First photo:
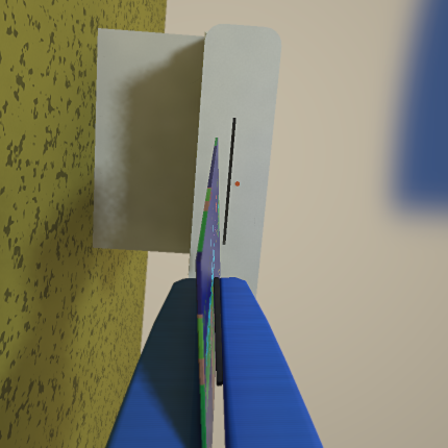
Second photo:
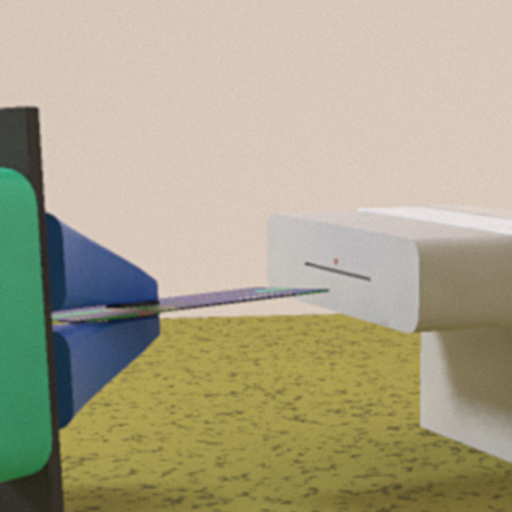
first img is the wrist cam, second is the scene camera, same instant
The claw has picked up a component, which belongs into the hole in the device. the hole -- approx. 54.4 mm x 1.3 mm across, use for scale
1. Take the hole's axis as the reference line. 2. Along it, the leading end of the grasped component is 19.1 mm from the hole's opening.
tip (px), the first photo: [217, 208]
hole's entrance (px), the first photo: [229, 183]
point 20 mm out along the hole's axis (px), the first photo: [232, 196]
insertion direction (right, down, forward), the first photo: [-0.01, -0.18, 0.98]
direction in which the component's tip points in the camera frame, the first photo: [0.05, -0.26, 0.96]
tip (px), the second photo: [290, 289]
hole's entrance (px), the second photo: [336, 271]
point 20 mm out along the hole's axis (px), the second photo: [282, 273]
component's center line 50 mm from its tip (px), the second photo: [152, 306]
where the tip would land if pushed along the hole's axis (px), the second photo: [342, 286]
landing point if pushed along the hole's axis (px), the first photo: [216, 193]

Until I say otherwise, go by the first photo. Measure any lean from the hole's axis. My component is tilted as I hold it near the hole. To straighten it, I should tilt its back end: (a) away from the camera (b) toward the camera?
b

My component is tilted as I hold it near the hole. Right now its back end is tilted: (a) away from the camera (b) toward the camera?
a

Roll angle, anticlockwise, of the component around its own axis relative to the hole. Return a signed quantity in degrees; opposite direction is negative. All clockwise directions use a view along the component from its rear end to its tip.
5

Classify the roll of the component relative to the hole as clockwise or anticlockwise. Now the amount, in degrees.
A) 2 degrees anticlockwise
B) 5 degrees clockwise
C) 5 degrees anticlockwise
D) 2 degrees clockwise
C

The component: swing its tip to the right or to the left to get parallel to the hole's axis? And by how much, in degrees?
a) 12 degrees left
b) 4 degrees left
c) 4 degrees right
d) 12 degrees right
b

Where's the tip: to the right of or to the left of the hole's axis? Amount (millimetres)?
left, 5.8 mm

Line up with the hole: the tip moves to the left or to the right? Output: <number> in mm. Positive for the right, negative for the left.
5.8

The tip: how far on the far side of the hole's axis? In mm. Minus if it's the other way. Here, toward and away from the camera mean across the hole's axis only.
3.7

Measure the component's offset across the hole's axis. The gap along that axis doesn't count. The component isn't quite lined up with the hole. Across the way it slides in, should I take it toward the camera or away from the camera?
toward
